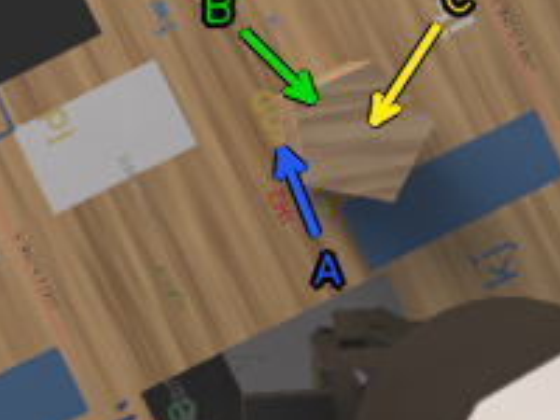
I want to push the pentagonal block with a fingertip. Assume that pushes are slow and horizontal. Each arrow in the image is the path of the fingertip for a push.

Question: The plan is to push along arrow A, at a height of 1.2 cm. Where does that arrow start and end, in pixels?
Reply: From [314, 232] to [282, 151]

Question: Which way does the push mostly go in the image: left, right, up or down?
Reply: up

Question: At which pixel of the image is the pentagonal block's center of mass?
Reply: [347, 132]

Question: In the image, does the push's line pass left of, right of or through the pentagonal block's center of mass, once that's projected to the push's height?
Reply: Left of it

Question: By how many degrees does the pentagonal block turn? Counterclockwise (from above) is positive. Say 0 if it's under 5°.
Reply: -37
